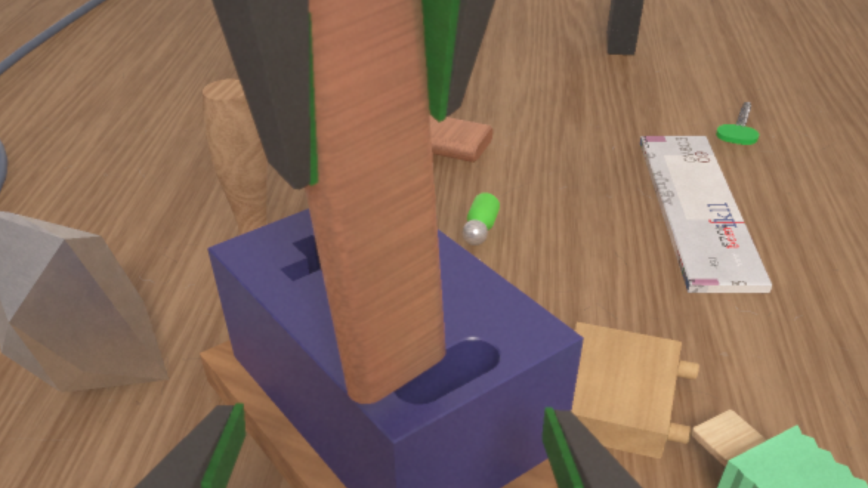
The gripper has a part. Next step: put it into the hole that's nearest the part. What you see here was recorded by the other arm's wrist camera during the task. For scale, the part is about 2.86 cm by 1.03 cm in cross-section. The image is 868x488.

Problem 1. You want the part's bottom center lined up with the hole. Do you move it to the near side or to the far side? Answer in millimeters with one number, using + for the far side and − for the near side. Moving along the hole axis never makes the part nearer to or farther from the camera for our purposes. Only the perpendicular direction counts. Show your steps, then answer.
Bottom at (397, 372), hole at (447, 369)
Gap along the axis ≈ 8.3 mm
Pushed straight in, it lands at (399, 396)
Its miss has a component of 25.6 px to the near side
Scale that way ≈ 2.68 px/mm
Offset = 25.6 / 2.68 = 9.6 mm
Answer: +9.6
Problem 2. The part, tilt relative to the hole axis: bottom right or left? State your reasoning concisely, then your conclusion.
Bottom at (397, 372)
50 mm back along its center line: (374, 203)
If it were straight, that would be at (388, 197)
The difference has a component of 13.5 px left
At about 4.88 px/mm, that's 13.5 / 4.88 = 2.8 mm
Its top leans asin(2.8 / 50) = 3° that way, so its bottom points right
Answer: Right
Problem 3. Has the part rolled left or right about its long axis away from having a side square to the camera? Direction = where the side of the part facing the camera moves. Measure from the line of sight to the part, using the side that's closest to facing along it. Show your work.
Across its bottom, its midline runs from (356, 399) to (437, 347)
Square to the camera, that would run from (346, 379) to (448, 365)
So it's rolled about 33° right
Answer: Right
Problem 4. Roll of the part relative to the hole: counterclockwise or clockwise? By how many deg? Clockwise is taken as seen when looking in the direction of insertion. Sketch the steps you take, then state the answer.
Across its bottom, its midline runs from (356, 399) to (437, 347)
Matched to the hole, that would run from (354, 397) to (438, 349)
So it's rolled about 3° counterclockwise
Answer: Counterclockwise, 3 degrees
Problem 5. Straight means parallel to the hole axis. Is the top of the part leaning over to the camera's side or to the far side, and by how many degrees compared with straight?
To the camera's side, 2 degrees.
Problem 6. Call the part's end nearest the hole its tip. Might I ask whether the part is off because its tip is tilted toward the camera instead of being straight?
No
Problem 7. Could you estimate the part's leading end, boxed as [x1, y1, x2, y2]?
[353, 344, 440, 402]
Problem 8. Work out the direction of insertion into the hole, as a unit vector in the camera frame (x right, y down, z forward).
[0.01, 0.70, 0.72]
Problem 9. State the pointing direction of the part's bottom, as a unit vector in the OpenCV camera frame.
[0.06, 0.67, 0.74]
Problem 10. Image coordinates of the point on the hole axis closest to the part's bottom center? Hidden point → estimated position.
(447, 346)
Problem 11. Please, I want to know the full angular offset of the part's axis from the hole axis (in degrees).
4 degrees
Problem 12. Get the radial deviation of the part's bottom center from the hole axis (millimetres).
15.9 mm
